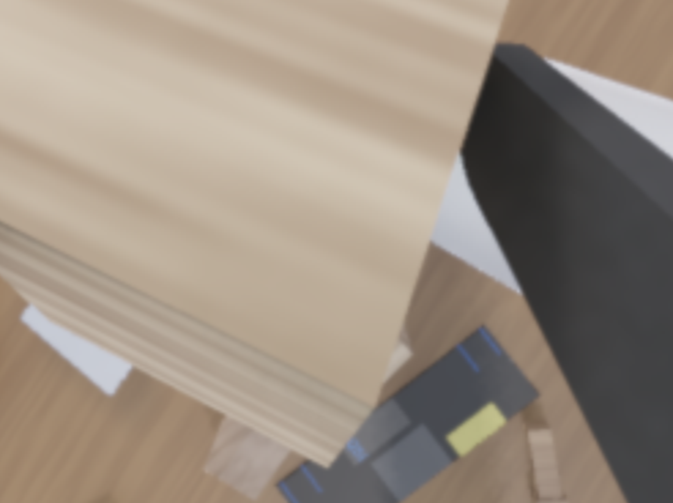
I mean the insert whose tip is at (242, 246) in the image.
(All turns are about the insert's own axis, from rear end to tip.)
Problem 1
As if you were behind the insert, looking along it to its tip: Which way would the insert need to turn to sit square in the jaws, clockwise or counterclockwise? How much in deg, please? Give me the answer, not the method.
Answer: Counterclockwise, 25°
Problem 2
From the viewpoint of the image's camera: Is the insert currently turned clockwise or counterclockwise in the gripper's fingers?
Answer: Clockwise
